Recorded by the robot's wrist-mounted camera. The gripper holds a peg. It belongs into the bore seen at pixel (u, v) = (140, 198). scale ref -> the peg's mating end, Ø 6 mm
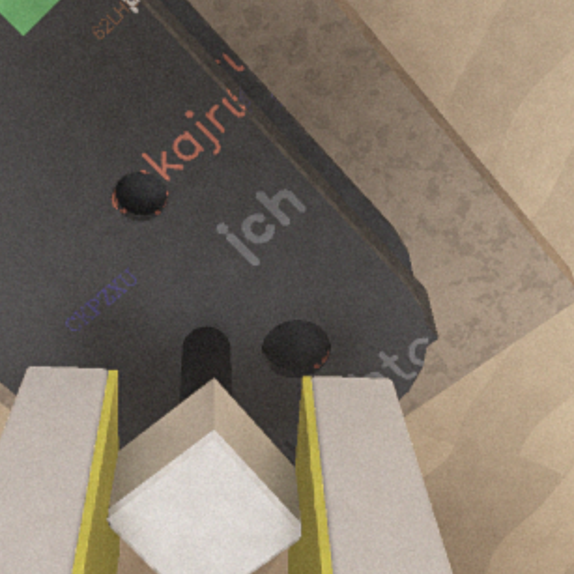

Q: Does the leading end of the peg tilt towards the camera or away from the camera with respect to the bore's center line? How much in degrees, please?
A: 11.1° away
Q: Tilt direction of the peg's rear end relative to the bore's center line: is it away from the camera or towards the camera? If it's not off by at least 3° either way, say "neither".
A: Towards
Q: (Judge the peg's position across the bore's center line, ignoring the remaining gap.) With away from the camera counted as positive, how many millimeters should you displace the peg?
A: -18.2 mm
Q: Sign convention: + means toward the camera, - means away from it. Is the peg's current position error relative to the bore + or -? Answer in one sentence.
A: The error is -.
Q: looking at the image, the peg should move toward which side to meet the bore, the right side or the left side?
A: the left side
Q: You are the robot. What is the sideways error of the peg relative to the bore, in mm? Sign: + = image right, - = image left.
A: +9.3 mm
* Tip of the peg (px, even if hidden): [206, 347]
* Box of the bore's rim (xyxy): [113, 173, 166, 222]
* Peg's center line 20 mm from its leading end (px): [205, 414]
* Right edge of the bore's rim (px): [166, 200]
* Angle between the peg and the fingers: 5.8°
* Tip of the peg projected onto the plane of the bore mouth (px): [206, 336]
